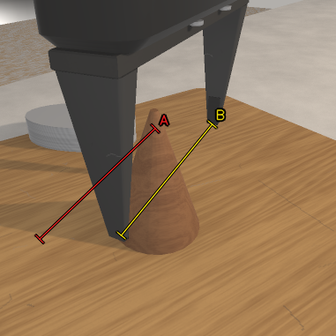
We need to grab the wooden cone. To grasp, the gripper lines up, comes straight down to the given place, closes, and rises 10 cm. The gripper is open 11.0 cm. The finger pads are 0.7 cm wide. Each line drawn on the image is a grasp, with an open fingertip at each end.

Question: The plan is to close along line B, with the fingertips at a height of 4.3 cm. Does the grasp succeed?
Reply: No.
